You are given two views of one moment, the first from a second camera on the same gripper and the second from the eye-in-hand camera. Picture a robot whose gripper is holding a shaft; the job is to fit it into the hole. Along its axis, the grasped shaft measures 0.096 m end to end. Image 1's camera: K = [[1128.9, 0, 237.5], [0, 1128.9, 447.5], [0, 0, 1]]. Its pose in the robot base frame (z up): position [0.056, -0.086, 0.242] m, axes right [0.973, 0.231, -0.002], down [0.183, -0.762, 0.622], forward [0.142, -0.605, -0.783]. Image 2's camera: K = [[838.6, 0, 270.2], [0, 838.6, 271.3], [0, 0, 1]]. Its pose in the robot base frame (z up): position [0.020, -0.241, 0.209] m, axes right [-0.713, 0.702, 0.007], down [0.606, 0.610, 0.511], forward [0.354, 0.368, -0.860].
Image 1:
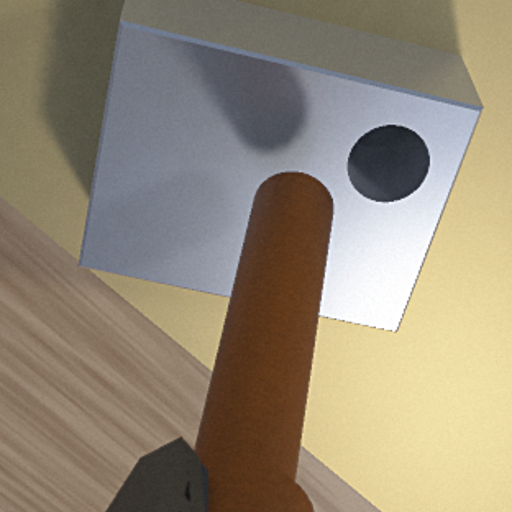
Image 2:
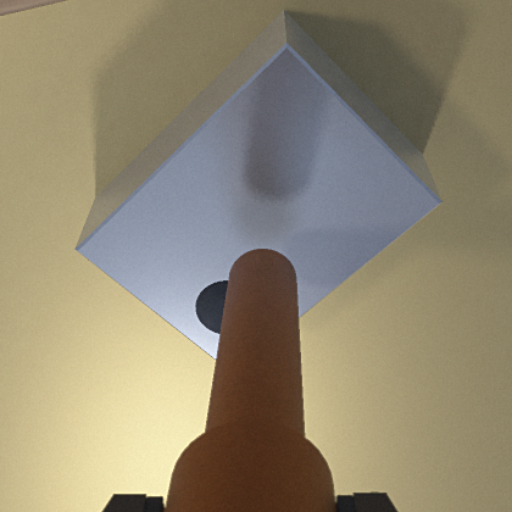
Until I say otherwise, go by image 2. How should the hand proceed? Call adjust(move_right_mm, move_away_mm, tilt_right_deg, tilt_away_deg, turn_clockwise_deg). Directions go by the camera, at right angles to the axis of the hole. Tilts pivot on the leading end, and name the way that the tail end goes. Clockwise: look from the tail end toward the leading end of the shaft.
adjust(-7.7, 17.0, 1, 10, 0)

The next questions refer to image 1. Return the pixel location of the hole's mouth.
(388, 164)

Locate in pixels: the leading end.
(293, 207)

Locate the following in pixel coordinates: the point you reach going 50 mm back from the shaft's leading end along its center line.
(259, 388)

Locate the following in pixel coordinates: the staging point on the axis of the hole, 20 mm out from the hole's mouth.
(399, 212)

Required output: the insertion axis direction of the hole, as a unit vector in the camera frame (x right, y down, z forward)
[0.00, -0.62, 0.78]

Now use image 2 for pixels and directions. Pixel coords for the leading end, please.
(262, 280)

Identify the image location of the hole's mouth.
(228, 308)

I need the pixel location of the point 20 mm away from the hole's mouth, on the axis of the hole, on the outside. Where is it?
(224, 357)

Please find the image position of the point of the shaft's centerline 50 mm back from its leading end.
(256, 394)

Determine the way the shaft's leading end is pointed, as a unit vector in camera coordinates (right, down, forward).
[0.01, -0.36, 0.93]

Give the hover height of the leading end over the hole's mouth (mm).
14.6 mm

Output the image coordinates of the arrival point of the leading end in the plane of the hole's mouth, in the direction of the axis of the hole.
(262, 247)

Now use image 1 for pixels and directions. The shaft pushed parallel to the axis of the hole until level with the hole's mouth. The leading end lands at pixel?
(290, 172)
